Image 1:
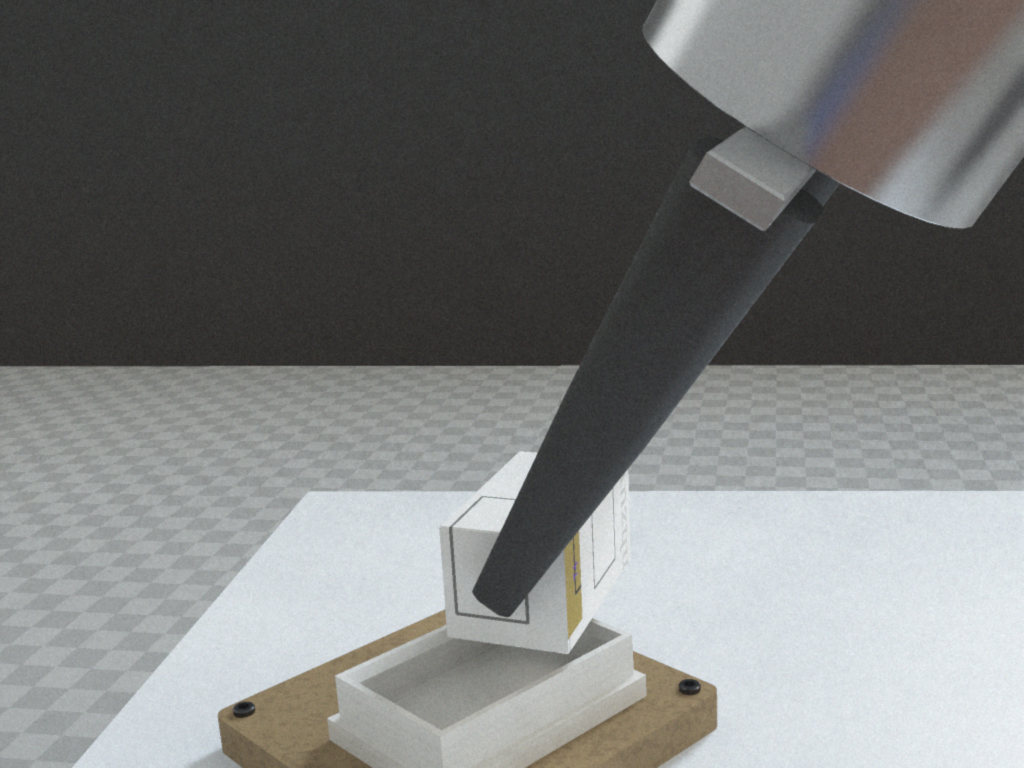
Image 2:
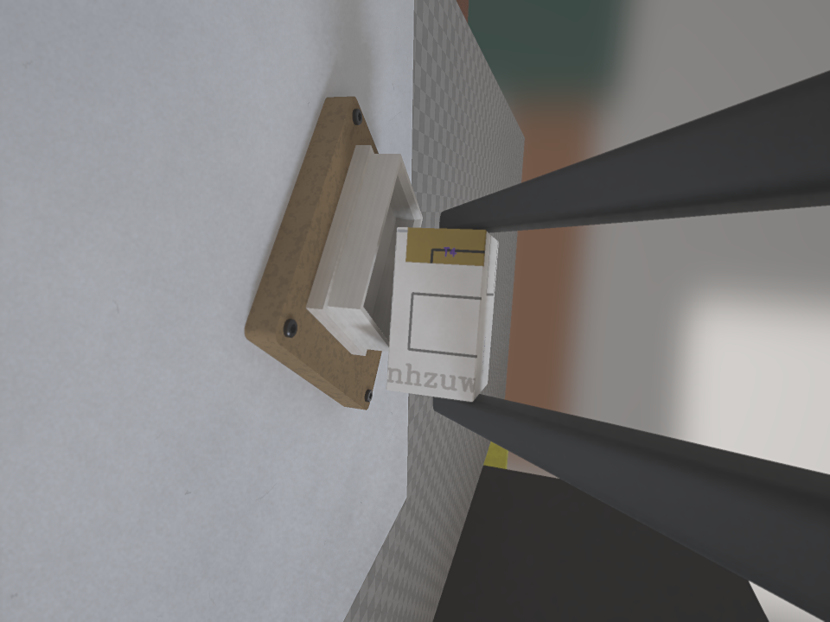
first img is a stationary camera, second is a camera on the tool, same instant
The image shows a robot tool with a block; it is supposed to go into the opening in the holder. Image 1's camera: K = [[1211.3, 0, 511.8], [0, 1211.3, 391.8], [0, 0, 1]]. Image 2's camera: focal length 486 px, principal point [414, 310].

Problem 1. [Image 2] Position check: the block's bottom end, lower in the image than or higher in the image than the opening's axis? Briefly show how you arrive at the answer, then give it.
Leading end at [405, 308], opening at [396, 256]
Gap along the axis ≈ 7.2 mm
Pushed straight in, it lands at [384, 306]
Its miss has a component of 50.7 px toward the bottom of the picture
Scale that way ≈ 2.95 px/mm
Offset = 50.7 / 2.95 = 17.2 mm
Answer: lower
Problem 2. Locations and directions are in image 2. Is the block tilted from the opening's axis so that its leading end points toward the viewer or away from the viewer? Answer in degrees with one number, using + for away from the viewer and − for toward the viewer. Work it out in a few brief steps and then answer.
Leading end at [405, 308]
20 mm back along its center line: [465, 313]
If it were straight, that would be at [465, 313]
The difference has a component of 0.1 px toward the viewer
At about 0.58 px/mm, that's 0.1 / 0.58 = 0.2 mm
Its rear end leans asin(0.2 / 20) = 1° that way, so its leading end points away from the viewer
Answer: 1
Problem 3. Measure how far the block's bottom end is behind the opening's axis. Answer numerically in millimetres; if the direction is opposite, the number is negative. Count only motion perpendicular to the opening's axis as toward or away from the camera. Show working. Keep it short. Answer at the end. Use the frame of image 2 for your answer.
Image 2: leading end at [405, 308], opening at [396, 256]
Image 1: leading end at [544, 597], opening at [486, 654]
Let g be the gap along the axis, d the offset away from image 2's camera, and s the offset downward in image 2
s ≈ 17.2 mm
In image 2 it looks 3.9 mm out along the axis: 0.95 g + 0.32 d - 0.02 s = 3.9
In image 1 it looks 14.6 mm across the axis (right is positive): -0.92 d + 0.4 s = 14.6
Solving: g = 7.3 mm, d = -8.4 mm
Answer: -8.4
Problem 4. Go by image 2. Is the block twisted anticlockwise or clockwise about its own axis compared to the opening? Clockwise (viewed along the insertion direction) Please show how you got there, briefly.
Across its leading end, its midline runs from [400, 382] to [410, 232]
Matched to the opening, that would run from [389, 380] to [419, 244]
So it's rolled about 26° anticlockwise
Answer: anticlockwise
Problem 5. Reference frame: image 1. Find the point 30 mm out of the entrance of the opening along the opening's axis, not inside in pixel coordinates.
[478, 532]
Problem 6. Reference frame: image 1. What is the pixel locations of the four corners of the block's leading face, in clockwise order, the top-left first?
[524, 549], [630, 560], [568, 655], [447, 638]
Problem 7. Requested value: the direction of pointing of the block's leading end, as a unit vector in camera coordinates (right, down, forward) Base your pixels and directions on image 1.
[0.05, 0.96, 0.29]
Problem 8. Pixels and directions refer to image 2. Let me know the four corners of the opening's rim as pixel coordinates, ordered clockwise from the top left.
[401, 169], [419, 220], [392, 339], [366, 303]
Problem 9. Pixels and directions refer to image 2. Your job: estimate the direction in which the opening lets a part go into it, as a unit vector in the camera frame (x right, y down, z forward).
[-0.96, -0.09, 0.28]
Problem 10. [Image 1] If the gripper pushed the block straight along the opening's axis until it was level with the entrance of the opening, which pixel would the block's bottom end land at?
[545, 624]
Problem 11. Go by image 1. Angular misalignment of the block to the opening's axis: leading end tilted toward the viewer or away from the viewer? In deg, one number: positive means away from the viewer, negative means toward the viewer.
1
